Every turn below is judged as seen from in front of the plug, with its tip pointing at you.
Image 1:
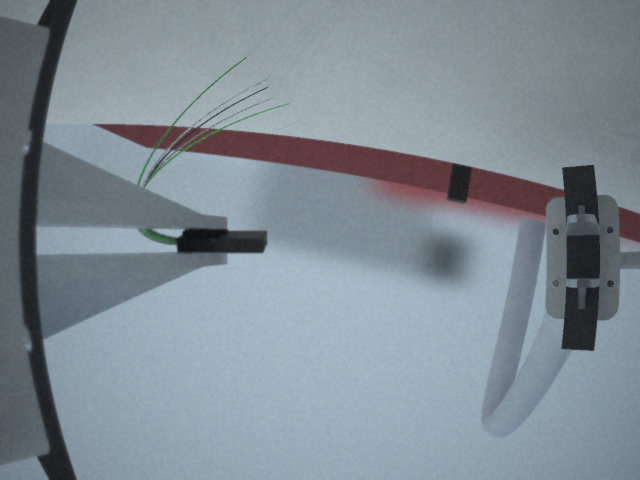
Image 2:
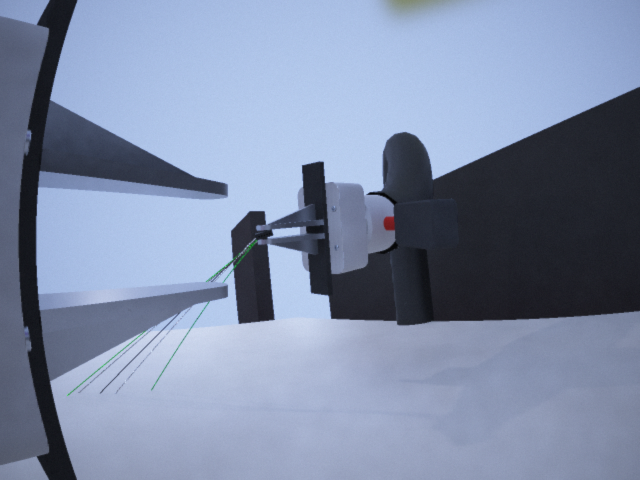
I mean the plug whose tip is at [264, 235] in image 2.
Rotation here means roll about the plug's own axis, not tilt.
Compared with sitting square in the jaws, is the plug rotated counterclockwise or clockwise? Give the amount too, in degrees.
counterclockwise, 12°
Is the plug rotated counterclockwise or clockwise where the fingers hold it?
counterclockwise
